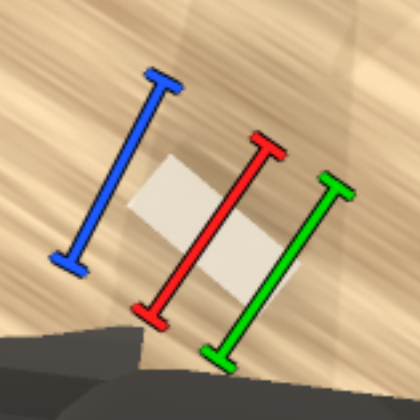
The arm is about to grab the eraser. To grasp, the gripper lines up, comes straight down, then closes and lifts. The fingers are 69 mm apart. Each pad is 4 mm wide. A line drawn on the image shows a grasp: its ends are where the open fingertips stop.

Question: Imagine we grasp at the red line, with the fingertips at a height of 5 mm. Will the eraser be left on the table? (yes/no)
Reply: no
